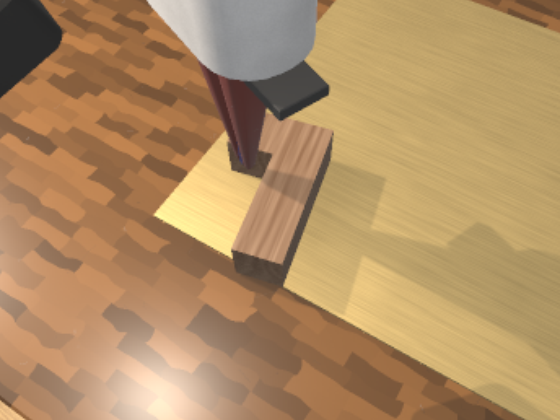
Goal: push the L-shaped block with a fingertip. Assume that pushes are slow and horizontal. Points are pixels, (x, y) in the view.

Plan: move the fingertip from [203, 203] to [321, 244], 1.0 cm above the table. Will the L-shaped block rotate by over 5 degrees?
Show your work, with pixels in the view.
In the view, it goes mostly right.
The center of mass is at [279, 186]. Projected to the push's height, it's at [279, 191].
The push's line passes below the center of mass.
Pushing right, below the center of mass, turns it counterclockwise.
Answer: Yes
